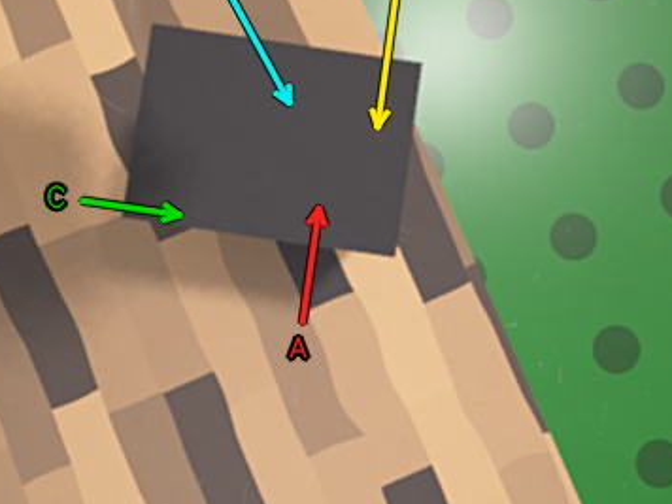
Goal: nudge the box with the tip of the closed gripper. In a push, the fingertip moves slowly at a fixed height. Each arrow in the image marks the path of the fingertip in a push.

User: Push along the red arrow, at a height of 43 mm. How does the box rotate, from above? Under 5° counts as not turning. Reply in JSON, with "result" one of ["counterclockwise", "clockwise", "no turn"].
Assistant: {"result": "counterclockwise"}
